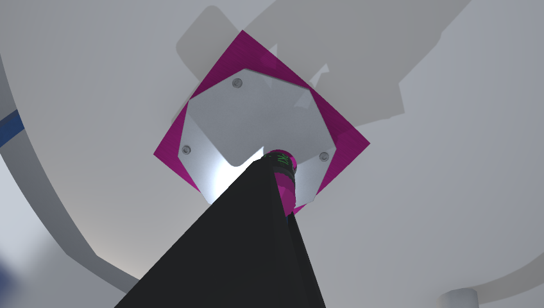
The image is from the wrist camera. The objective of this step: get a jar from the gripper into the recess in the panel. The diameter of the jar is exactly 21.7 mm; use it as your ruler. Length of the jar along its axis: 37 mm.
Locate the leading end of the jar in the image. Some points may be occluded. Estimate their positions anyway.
(275, 166)

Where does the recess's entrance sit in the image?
(278, 166)

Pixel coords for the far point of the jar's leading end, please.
(273, 178)

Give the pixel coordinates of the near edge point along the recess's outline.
(281, 149)

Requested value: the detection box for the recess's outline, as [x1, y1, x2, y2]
[260, 149, 296, 182]

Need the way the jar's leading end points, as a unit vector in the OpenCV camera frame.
[0.02, -0.44, 0.90]

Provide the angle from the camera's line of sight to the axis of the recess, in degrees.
25

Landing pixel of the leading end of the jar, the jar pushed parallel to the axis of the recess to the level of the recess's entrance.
(276, 160)

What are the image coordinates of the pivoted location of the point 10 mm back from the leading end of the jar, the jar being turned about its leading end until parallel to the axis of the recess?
(274, 173)

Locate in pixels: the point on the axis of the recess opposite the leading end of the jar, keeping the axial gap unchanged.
(277, 172)

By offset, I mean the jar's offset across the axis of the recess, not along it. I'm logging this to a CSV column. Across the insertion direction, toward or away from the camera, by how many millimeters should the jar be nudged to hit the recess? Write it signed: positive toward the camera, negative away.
-4

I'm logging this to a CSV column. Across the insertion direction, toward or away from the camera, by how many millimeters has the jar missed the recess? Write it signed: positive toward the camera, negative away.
4

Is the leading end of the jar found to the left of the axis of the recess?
Yes

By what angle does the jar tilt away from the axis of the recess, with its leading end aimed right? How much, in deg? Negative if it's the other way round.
-4

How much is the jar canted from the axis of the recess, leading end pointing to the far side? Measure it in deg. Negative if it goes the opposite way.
-4
